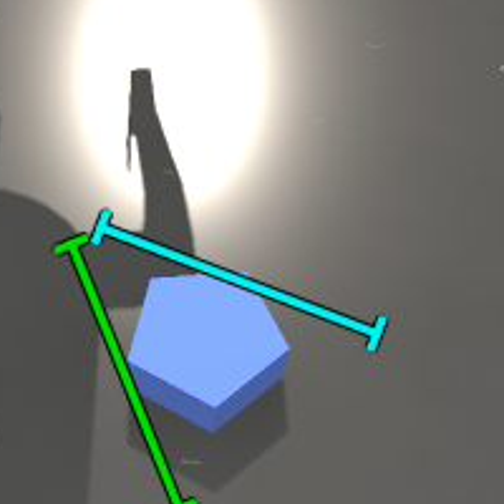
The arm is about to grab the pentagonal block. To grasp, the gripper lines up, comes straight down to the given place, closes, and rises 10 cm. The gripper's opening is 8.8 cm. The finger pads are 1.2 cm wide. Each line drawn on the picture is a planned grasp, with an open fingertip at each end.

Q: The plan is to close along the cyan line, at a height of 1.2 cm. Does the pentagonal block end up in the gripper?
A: No.
